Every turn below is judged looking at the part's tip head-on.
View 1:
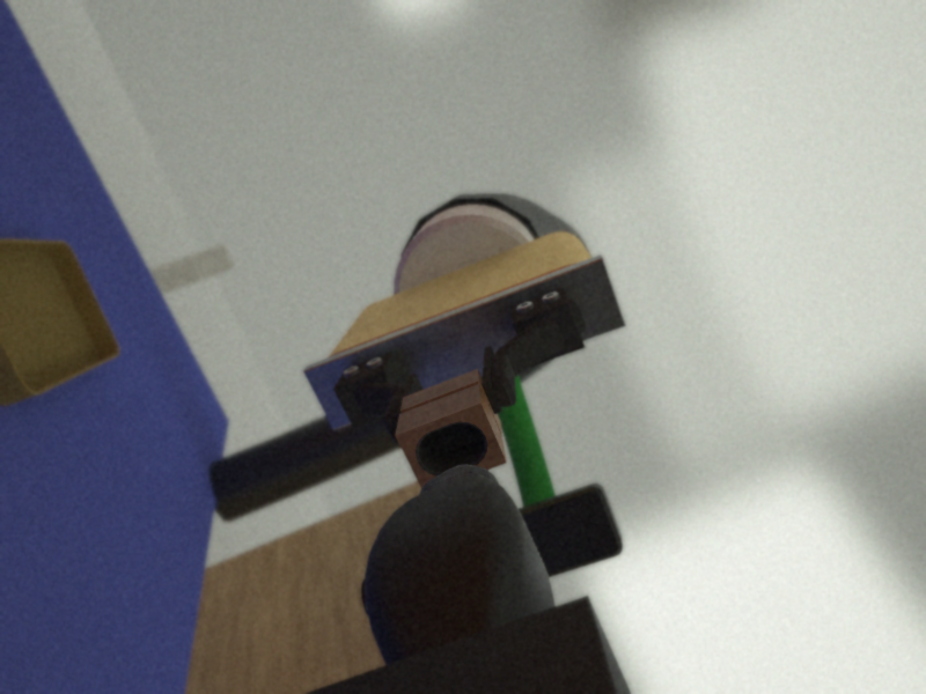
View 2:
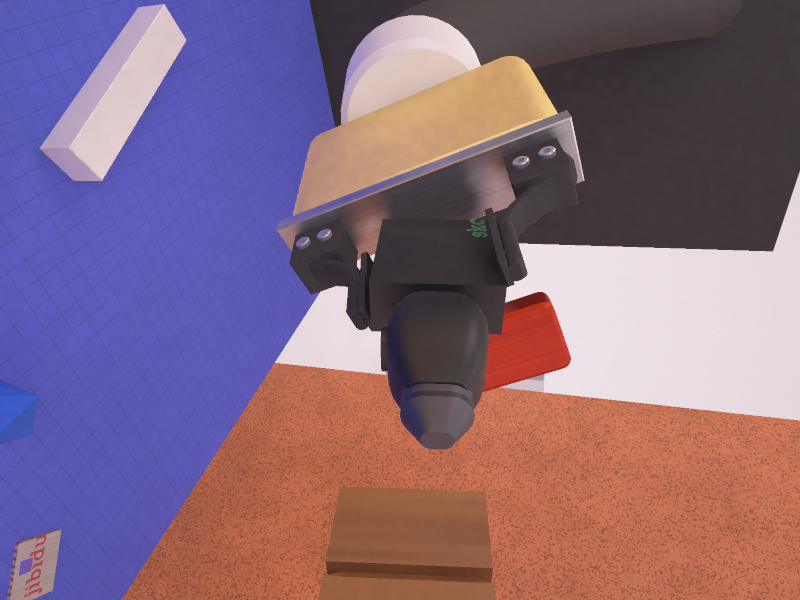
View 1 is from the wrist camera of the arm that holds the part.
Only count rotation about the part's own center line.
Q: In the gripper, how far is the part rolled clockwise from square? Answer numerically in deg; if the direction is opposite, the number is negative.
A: 22
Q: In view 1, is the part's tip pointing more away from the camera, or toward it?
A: Away
